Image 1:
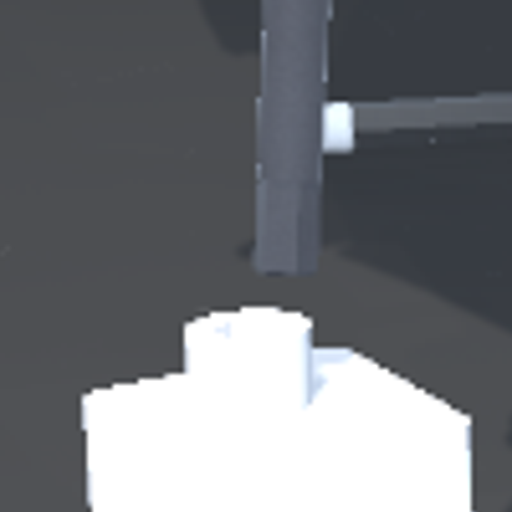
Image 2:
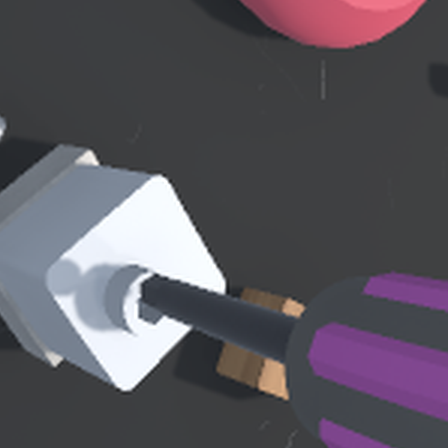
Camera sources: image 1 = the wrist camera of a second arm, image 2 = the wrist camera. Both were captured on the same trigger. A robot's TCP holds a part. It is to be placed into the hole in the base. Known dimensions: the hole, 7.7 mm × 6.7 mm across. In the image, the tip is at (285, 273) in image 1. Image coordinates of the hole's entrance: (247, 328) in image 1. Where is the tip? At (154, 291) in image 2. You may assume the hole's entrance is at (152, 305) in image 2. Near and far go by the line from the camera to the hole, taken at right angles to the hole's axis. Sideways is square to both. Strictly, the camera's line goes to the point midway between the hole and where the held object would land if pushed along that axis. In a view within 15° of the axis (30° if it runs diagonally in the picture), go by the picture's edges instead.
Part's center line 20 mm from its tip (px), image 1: (293, 84)
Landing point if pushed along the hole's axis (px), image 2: (140, 286)
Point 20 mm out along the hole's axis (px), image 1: (237, 143)
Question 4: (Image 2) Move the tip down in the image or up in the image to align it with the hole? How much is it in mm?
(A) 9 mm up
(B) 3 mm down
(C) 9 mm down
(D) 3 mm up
B
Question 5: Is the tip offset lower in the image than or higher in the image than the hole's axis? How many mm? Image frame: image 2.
Higher, 3 mm
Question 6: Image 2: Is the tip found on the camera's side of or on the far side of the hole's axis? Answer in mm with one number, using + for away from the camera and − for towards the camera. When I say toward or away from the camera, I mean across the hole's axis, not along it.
-4
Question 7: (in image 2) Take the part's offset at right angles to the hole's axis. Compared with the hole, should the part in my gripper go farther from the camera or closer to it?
It should go farther from the camera.
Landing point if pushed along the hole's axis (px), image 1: (288, 320)
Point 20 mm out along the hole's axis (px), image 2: (209, 326)
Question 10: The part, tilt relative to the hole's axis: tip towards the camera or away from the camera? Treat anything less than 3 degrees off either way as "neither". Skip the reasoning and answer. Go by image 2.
Away
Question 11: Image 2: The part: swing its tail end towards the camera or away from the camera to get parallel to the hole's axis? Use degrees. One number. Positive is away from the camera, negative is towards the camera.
11.0
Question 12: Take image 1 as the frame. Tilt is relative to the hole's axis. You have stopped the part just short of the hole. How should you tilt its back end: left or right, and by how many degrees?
Left, 5.4°
